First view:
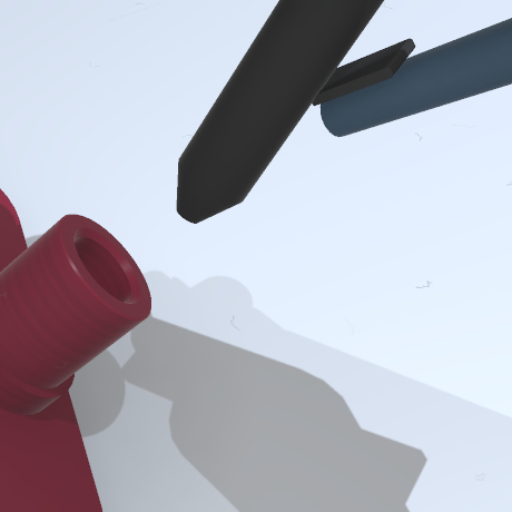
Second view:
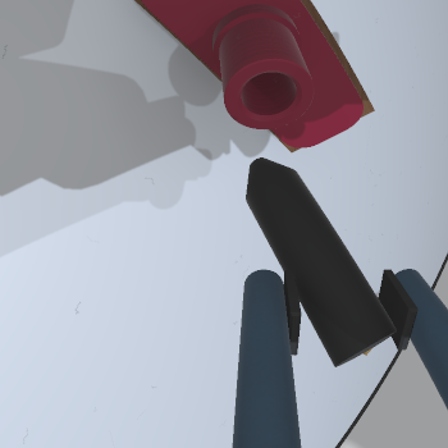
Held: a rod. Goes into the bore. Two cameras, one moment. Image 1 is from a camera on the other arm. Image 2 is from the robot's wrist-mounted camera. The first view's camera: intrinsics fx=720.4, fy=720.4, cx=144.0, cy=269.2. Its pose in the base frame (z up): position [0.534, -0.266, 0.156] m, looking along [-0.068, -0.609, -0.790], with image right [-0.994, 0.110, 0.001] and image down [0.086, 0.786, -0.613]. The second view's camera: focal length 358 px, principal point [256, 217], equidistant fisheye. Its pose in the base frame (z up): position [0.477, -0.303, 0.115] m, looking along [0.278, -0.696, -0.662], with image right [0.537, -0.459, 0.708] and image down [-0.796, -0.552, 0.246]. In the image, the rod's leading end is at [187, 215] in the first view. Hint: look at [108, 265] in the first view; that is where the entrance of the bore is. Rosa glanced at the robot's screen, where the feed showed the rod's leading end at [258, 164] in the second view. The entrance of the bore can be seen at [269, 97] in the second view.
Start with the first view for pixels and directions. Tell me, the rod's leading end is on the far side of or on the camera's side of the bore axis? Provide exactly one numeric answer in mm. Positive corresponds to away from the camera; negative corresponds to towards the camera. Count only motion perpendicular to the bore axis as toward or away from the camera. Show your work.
The first view: leading end at [187, 215], bore at [108, 265]
The second view: leading end at [258, 164], bore at [269, 97]
Let g be the gap along the axis, d the offset away from the first view's camera, and s the offset downward in the first view
s ≈ 2.3 mm
In the first view it looks 18.4 mm out along the axis: 0.92 g + 0.4 d = 18.4
In the second view it looks -7.2 mm across the axis (right is positive): -0.46 d - 0.89 s = -7.2
Solving: g = 15.1 mm, d = 11.2 mm
Answer: 11.2
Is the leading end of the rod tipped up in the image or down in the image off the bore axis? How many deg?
Down, 16°
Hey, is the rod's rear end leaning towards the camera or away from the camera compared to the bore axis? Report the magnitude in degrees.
Towards, 5°
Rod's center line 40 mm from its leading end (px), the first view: [307, 35]
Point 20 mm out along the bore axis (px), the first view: [186, 200]
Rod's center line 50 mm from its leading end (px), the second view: [357, 334]
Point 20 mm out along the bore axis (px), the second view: [282, 149]
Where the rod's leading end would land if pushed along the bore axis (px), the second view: [251, 126]
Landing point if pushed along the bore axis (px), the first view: [132, 259]
